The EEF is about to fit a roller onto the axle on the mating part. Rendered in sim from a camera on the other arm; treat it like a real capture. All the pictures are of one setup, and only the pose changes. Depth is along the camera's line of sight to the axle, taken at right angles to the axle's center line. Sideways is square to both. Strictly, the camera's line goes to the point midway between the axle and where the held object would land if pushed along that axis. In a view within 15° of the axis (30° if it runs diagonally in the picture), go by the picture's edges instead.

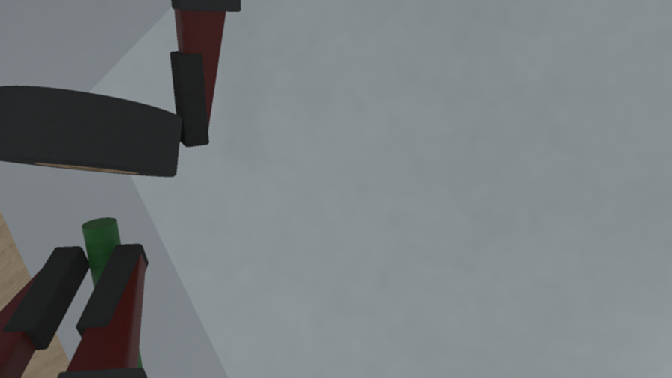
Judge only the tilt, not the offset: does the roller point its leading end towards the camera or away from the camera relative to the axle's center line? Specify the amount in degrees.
14.3 degrees towards

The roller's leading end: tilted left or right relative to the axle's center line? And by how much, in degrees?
15.1 degrees left
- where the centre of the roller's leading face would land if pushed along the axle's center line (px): [98, 220]
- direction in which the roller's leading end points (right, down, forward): [-0.08, 1.00, -0.05]

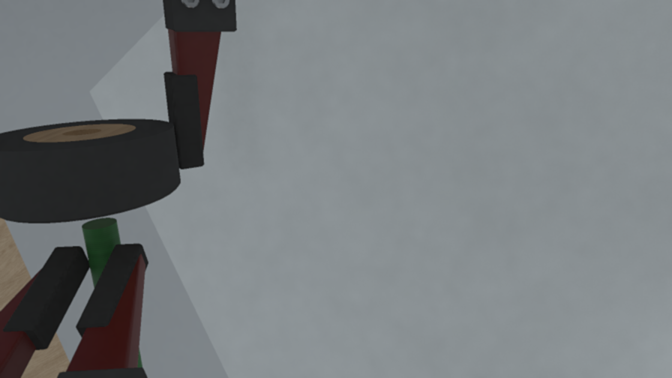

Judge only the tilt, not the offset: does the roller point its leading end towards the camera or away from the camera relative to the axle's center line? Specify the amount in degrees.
0.0 degrees

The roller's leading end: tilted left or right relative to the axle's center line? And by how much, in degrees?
0.0 degrees
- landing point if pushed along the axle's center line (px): [99, 223]
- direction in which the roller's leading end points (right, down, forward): [0.02, 0.96, 0.29]

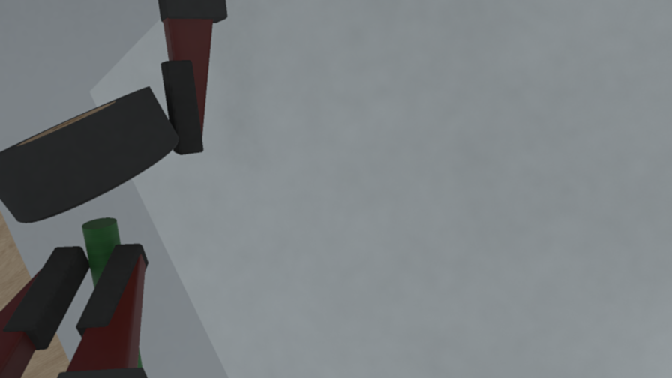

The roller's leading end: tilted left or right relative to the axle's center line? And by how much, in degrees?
21.1 degrees right
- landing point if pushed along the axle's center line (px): [111, 218]
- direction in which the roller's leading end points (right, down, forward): [0.37, 0.85, 0.37]

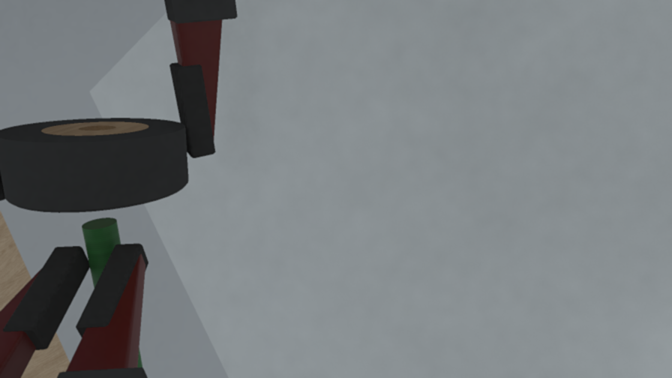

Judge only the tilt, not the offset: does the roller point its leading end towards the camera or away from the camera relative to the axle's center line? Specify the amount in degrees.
0.2 degrees towards

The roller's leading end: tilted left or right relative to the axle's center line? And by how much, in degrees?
3.1 degrees left
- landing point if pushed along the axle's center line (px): [109, 217]
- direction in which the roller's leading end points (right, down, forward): [-0.02, 0.97, 0.26]

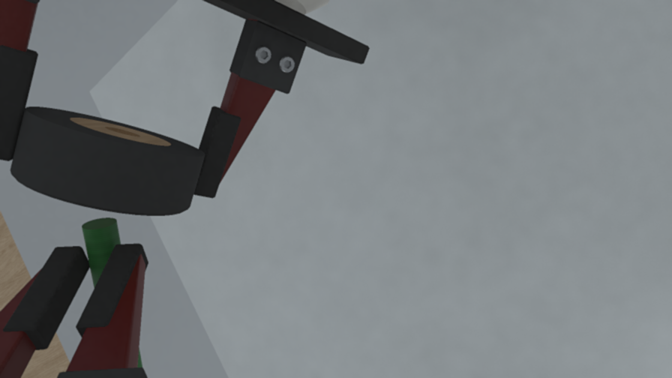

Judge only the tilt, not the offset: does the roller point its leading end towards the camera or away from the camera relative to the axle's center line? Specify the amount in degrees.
0.1 degrees towards

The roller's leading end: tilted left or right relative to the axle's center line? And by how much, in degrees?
21.7 degrees left
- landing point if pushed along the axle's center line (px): [112, 218]
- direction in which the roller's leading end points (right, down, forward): [-0.30, 0.95, 0.09]

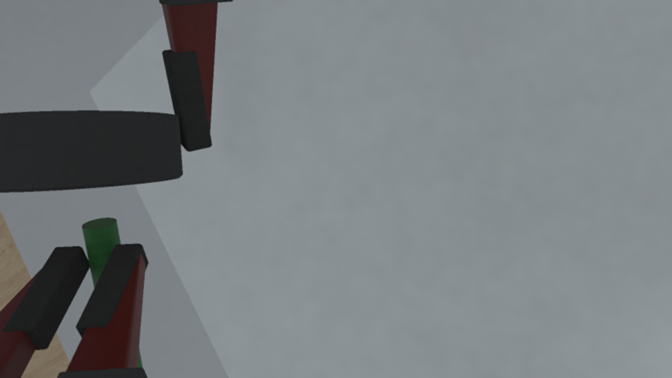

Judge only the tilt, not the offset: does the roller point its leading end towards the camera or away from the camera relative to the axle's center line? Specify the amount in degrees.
11.0 degrees towards

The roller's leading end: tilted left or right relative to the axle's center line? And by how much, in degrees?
4.9 degrees left
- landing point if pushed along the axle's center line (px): [100, 228]
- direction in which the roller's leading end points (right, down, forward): [0.04, 1.00, 0.08]

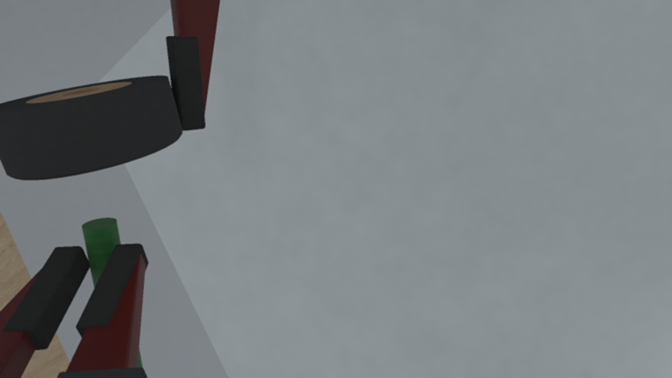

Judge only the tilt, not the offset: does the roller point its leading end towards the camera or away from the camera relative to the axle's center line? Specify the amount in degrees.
0.7 degrees away

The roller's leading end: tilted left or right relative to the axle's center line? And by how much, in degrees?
7.8 degrees right
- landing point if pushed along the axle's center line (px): [112, 213]
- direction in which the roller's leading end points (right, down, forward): [0.14, 0.92, 0.36]

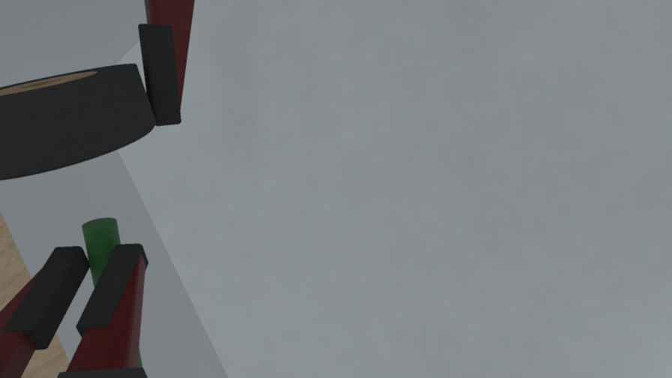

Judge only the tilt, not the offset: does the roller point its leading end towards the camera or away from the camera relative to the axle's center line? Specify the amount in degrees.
1.3 degrees away

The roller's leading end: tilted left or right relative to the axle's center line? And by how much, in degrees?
10.1 degrees right
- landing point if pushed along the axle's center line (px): [83, 223]
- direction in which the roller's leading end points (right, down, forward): [0.16, 0.91, 0.39]
